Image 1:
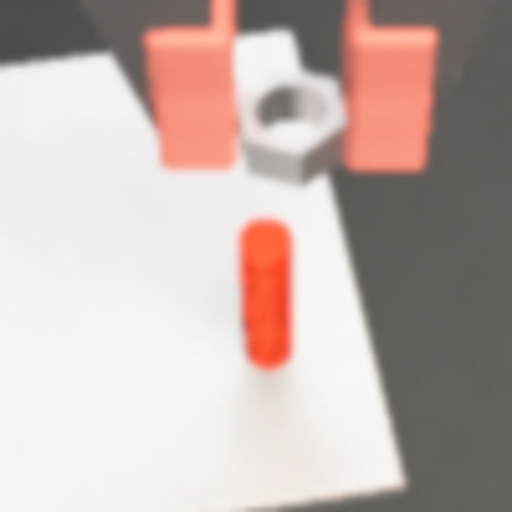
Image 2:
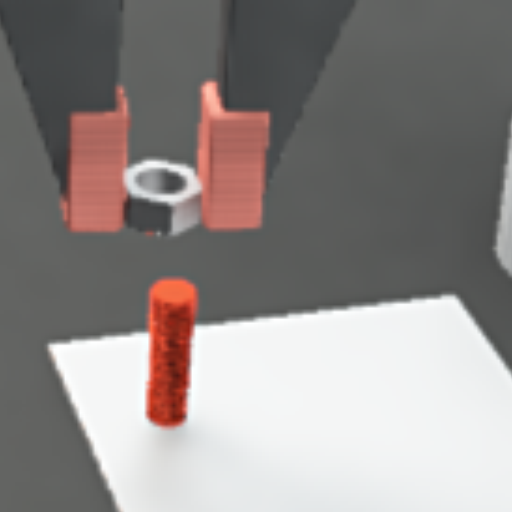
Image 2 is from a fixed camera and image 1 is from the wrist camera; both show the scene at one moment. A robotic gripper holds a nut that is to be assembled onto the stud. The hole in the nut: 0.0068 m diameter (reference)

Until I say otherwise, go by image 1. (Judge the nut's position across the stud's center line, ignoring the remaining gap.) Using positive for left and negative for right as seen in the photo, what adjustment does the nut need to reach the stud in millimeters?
+2.9 mm
